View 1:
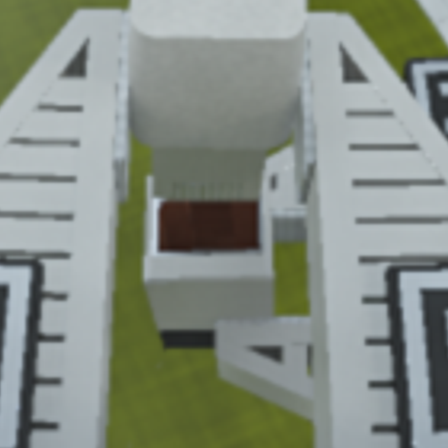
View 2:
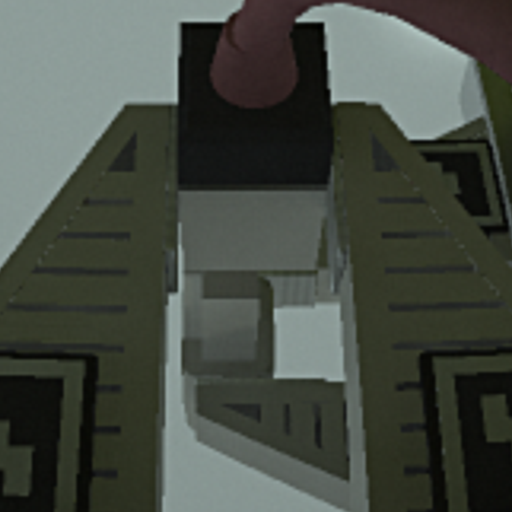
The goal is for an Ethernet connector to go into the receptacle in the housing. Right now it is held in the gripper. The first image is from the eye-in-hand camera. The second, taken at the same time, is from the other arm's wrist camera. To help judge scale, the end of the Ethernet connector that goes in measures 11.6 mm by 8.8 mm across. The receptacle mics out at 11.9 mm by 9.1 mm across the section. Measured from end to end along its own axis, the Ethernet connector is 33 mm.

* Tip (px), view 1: x=206, y=174
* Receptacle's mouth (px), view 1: x=208, y=224
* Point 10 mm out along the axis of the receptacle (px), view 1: x=202, y=184
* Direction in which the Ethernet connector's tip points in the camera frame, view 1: [-0.01, 0.65, 0.76]
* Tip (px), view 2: x=230, y=256
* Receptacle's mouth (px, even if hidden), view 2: x=248, y=214
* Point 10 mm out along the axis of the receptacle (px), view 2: x=246, y=258
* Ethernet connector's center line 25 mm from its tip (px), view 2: x=227, y=360
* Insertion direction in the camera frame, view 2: [0.00, -0.65, -0.76]
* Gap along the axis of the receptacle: 9 mm
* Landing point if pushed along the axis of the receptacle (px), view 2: x=231, y=216
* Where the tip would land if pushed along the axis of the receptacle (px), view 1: x=211, y=210
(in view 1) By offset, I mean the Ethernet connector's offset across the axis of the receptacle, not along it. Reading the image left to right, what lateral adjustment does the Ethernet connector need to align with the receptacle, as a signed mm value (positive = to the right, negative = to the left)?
-1 mm
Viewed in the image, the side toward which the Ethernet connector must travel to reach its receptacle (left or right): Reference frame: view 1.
Left
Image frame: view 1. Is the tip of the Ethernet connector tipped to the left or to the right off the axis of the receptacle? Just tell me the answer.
Left
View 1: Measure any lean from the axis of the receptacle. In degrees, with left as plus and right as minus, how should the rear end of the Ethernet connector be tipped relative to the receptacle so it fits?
+6°
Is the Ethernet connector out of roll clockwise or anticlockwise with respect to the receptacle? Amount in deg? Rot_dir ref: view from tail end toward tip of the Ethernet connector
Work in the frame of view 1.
0°
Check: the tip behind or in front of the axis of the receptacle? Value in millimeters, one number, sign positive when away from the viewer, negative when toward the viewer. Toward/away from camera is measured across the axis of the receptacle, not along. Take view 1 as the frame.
2
